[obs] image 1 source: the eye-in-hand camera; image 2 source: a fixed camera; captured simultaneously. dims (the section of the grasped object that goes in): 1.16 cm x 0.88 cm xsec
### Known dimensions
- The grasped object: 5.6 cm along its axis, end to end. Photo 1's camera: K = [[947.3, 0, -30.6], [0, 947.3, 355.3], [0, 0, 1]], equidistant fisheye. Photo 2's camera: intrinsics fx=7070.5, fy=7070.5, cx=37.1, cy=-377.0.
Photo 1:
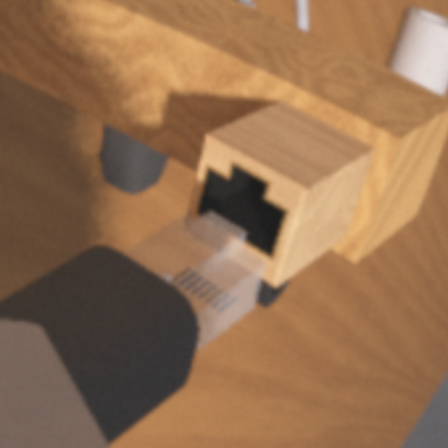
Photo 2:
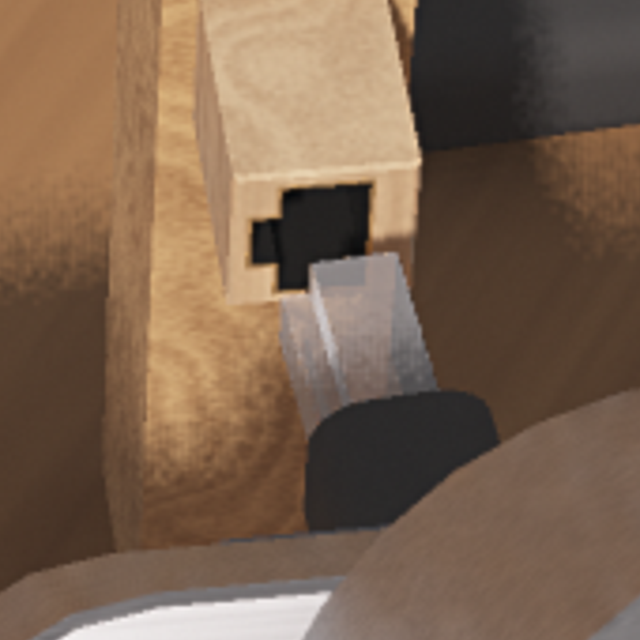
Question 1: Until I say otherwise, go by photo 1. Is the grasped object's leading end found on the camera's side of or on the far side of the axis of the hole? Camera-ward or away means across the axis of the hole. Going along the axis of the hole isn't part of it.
Camera's side
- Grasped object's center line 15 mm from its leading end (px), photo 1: (138, 316)
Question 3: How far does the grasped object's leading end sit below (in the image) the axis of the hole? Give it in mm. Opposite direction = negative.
3.6
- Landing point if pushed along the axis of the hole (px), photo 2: (329, 200)
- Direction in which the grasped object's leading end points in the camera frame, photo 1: [0.74, -0.46, 0.49]
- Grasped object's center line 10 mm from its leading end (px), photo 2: (380, 406)
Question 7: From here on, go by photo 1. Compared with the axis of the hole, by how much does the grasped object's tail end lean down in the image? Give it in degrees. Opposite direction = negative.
2
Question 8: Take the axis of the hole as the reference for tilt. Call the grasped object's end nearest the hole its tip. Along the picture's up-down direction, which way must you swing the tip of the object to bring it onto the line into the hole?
Downward
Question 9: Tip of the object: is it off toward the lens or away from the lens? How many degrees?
Toward the lens, 4°
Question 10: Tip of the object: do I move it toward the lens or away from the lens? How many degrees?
Away from the lens, 4°
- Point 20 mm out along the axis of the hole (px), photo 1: (143, 268)
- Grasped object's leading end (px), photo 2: (350, 305)
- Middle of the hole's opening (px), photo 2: (323, 236)
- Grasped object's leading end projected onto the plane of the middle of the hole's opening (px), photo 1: (267, 230)
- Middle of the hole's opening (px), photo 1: (240, 212)
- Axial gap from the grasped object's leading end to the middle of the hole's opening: 10.6 mm
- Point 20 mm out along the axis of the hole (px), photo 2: (362, 437)
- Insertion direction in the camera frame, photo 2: [-0.12, -0.69, 0.71]
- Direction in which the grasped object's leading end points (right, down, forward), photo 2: [-0.19, -0.69, 0.70]
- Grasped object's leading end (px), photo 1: (220, 259)
